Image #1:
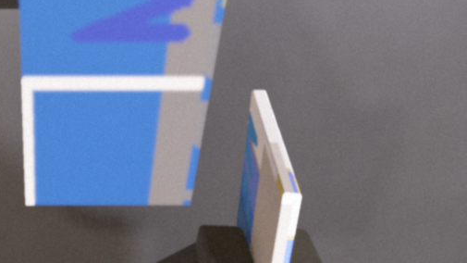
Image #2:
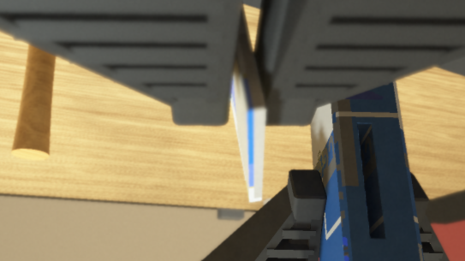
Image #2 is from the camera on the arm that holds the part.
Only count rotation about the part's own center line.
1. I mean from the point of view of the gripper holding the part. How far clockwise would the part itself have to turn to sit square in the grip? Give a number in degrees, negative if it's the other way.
7.8
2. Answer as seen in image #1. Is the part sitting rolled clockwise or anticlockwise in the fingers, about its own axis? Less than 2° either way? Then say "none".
Clockwise
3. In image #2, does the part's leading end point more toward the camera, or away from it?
Away
